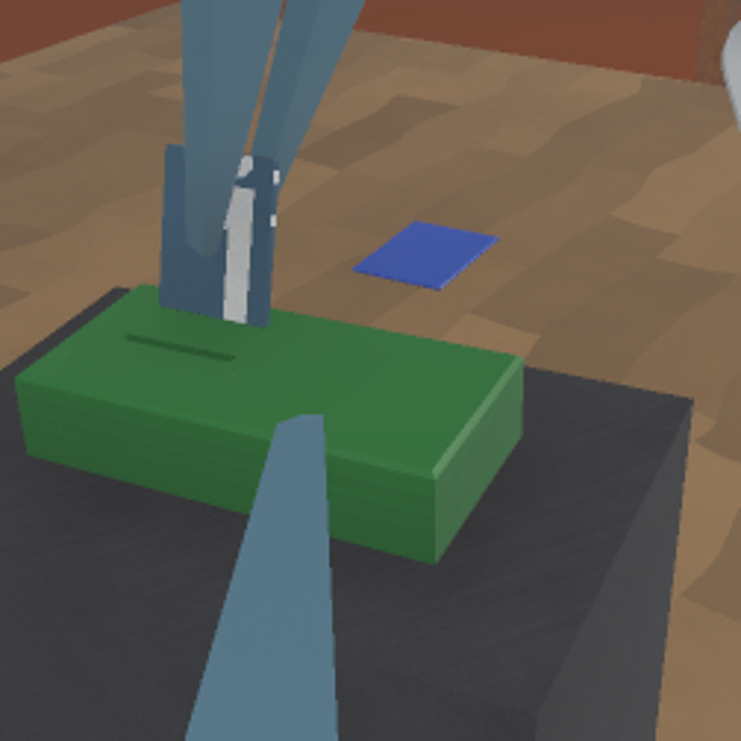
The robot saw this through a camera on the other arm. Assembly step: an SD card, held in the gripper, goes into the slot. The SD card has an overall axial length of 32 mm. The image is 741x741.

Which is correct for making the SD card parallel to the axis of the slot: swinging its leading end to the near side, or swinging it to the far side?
far side
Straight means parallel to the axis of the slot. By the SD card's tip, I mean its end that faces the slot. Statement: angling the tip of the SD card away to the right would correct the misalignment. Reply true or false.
true
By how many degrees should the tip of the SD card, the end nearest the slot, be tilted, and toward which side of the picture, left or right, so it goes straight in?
8° to the right
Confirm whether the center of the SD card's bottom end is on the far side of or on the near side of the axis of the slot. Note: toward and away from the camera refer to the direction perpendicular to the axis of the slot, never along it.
far side
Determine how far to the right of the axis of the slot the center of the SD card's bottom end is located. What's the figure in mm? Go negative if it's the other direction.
7
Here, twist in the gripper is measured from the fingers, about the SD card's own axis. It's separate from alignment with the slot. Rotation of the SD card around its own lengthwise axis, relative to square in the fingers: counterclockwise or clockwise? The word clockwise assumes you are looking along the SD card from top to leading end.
counterclockwise
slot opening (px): (177, 347)
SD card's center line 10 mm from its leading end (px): (215, 265)
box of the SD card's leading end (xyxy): [158, 304, 268, 328]
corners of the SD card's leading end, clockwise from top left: (158, 306), (164, 304), (268, 326), (263, 328)
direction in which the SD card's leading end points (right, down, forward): [-0.07, 0.96, 0.29]
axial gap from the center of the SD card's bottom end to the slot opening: 1 mm
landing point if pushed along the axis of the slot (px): (213, 321)
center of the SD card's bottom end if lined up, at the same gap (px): (176, 341)
